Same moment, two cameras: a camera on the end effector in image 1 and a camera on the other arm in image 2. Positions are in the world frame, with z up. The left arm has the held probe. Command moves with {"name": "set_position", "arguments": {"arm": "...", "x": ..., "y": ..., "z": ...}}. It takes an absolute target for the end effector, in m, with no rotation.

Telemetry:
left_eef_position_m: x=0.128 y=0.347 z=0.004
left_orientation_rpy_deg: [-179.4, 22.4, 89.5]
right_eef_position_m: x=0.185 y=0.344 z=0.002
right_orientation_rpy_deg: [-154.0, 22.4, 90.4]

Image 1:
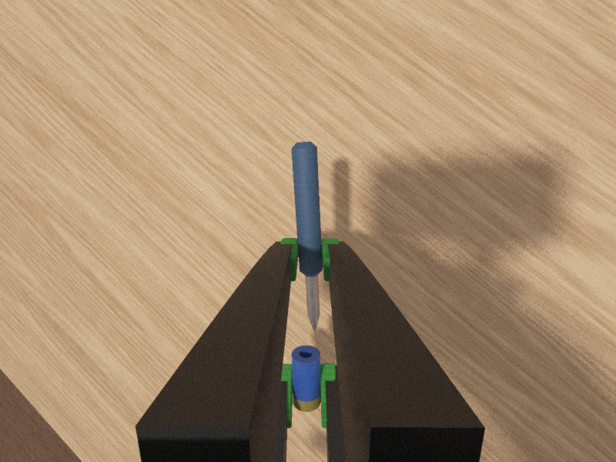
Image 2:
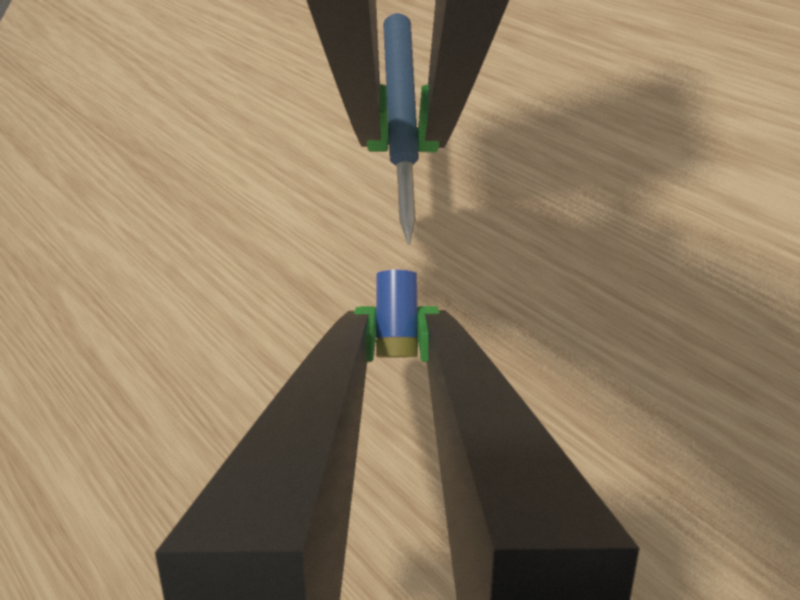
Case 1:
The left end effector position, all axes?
x=0.128 y=0.347 z=0.004

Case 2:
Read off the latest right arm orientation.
[-154.0, 22.4, 90.4]
